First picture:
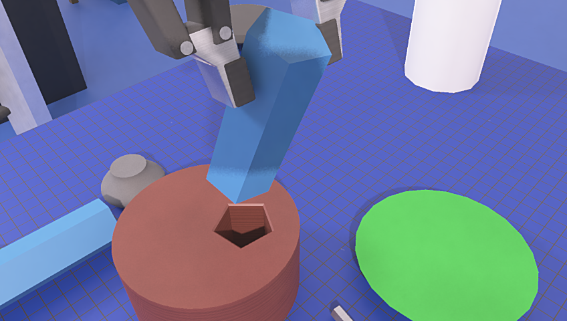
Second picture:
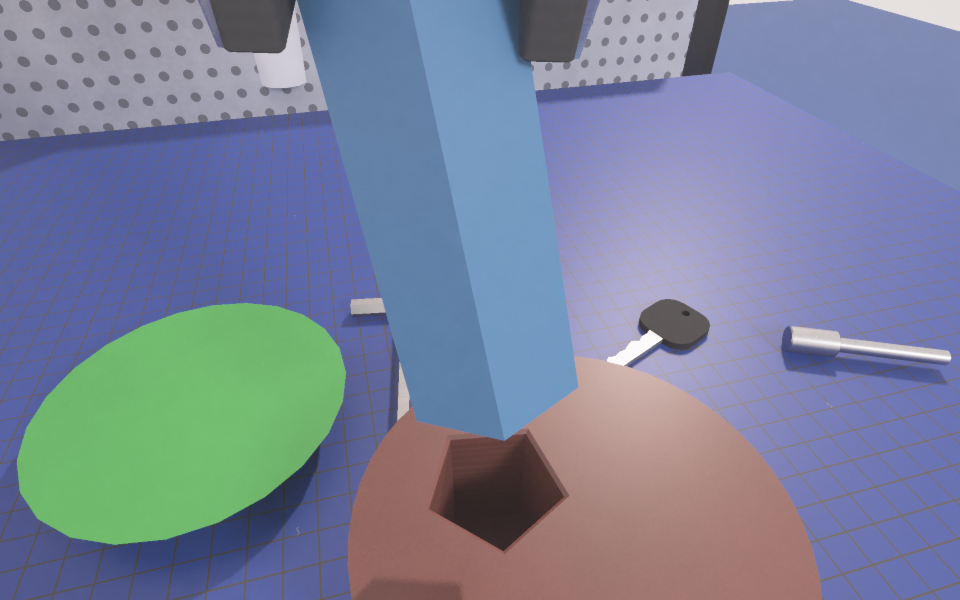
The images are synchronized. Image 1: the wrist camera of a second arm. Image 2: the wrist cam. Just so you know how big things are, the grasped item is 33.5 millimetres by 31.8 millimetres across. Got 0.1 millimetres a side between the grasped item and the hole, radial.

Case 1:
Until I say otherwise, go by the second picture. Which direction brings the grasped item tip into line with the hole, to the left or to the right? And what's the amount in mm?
0.4 mm right

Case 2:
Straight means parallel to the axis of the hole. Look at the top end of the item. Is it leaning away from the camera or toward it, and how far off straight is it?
Away from the camera, 16.3 degrees

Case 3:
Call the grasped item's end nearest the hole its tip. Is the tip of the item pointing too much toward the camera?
Yes

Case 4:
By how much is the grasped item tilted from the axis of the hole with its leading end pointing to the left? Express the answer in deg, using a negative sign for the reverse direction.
-11.5

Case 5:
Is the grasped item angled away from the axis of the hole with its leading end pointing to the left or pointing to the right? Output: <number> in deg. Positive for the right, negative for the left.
11.5

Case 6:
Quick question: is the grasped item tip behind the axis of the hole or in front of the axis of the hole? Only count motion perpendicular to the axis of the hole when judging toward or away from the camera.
in front

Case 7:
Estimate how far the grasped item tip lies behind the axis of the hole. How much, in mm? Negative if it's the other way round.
-1.1
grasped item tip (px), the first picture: [238, 177]
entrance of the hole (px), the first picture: [243, 222]
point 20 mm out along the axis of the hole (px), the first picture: [241, 198]
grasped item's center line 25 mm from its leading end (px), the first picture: [249, 147]
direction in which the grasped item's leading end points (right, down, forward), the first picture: [-0.29, 0.61, 0.74]
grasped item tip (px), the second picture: [494, 390]
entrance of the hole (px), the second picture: [494, 481]
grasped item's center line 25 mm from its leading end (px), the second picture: [471, 281]
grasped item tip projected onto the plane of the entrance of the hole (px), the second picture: [492, 484]
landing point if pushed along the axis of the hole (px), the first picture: [243, 221]
